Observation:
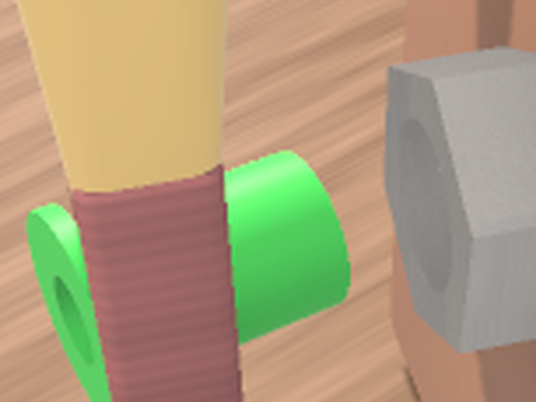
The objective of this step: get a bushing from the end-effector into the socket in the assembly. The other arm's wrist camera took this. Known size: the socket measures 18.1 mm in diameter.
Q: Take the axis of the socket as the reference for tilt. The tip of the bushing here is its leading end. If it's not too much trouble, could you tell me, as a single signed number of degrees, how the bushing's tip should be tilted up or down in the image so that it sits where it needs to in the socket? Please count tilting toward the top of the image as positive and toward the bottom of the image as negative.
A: -10°
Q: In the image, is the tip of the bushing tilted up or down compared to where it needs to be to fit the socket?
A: up
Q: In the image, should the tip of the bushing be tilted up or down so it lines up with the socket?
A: down
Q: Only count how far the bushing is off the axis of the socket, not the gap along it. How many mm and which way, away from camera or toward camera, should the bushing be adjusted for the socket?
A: 4 mm away from the camera.
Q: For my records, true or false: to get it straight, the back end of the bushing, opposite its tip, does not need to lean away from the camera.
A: False
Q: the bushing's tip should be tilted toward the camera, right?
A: yes
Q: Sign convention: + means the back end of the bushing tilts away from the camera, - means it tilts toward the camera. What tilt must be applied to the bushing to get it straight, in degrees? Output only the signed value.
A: +12
